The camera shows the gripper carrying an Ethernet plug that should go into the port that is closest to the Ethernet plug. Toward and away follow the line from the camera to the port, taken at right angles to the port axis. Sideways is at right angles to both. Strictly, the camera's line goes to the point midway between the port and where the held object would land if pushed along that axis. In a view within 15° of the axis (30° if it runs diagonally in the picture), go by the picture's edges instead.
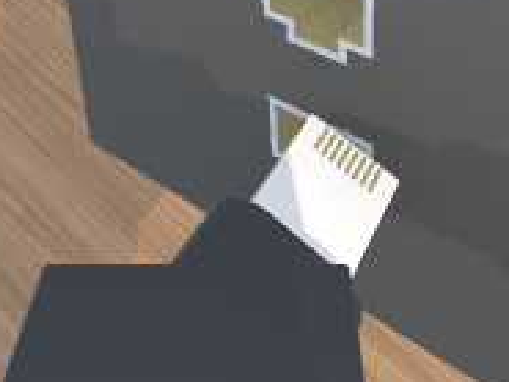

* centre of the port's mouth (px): x=319, y=149
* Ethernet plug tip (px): x=344, y=161
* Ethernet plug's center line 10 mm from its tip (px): x=304, y=228
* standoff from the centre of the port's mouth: 1 mm
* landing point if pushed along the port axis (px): x=349, y=155

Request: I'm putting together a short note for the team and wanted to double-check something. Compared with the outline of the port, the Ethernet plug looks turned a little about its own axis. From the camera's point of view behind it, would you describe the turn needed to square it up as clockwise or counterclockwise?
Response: Counterclockwise

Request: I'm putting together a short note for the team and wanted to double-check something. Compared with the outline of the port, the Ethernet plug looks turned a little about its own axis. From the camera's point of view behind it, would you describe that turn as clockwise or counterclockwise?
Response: Clockwise

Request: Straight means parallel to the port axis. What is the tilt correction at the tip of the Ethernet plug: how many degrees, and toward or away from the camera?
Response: 4° toward the camera

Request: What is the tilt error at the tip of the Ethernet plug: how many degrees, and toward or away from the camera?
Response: 4° away from the camera

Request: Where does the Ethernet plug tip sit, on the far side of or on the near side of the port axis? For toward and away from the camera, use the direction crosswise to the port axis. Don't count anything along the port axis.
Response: near side

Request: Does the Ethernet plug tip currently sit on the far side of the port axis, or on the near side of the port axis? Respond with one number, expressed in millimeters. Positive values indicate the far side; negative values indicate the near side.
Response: -3

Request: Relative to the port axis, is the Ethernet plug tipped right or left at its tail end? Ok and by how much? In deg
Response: 6° right

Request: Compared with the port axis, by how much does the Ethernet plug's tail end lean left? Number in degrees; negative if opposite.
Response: -6
